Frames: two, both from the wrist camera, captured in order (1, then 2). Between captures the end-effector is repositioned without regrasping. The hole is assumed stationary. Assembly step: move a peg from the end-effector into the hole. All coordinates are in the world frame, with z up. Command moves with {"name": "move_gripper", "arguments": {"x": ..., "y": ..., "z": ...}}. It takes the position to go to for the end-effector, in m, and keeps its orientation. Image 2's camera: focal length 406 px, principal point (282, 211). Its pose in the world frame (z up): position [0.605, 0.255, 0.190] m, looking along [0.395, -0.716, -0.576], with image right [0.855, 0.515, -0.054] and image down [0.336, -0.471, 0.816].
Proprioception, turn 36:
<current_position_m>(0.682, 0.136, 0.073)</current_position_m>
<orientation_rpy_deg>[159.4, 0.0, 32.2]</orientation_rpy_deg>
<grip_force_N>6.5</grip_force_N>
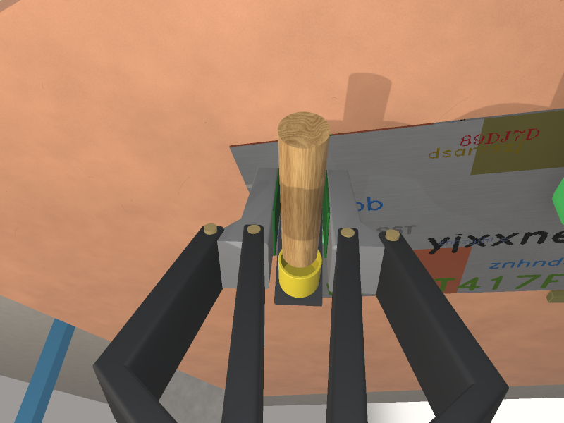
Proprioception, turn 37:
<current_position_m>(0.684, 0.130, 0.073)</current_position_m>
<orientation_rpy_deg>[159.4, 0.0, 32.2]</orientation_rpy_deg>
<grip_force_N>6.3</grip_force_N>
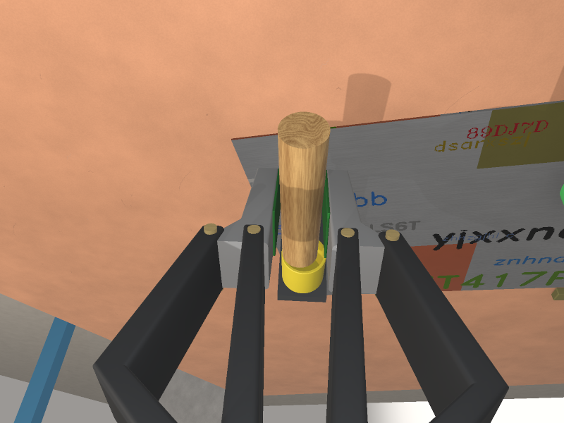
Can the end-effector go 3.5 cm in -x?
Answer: {"name": "move_gripper", "arguments": {"x": 0.649, "y": 0.130, "z": 0.073}}
